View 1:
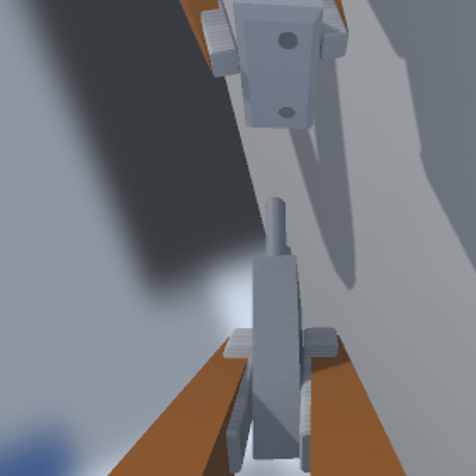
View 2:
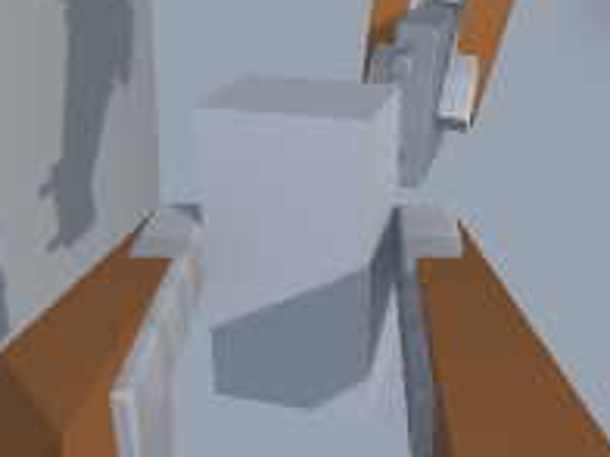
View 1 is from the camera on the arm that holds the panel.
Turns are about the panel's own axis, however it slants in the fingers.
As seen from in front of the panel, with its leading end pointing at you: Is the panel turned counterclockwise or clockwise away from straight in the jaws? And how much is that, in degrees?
0°

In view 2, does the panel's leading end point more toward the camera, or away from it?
Toward

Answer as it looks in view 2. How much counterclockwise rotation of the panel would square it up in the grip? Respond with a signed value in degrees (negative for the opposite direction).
0
